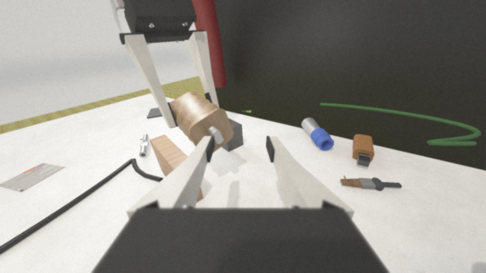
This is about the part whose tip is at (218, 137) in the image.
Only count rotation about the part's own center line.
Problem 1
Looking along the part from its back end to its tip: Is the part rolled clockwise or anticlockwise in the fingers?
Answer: Clockwise

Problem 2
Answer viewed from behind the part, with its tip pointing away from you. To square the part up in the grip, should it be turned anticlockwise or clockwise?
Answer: Anticlockwise
